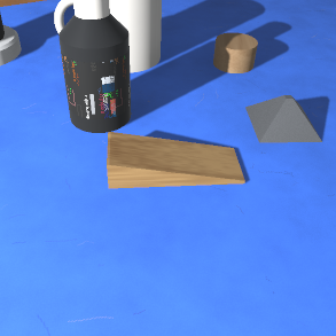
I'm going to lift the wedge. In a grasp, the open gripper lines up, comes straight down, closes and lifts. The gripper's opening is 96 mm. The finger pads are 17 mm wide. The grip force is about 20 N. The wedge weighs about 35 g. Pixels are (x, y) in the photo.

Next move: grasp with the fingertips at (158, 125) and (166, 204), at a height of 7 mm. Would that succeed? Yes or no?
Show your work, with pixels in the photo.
Way in: clear.
The fingers overlap it by 10 mm from their tips.
Width at the pads: 40 mm
Once gripped, the pads press on it head-on.
Weight: about 35 g
Center of mass: (158, 161), 3 mm horizontally from the middle of where it's gripped
The pads can hold that.
Answer: Yes
